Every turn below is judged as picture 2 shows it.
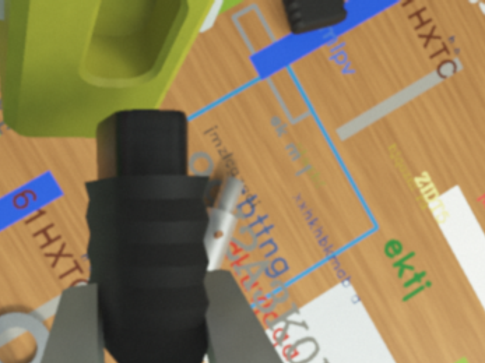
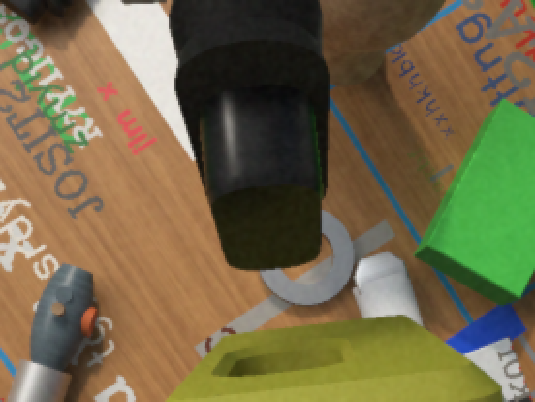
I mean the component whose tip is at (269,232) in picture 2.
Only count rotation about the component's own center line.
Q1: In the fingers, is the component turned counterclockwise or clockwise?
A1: Counterclockwise
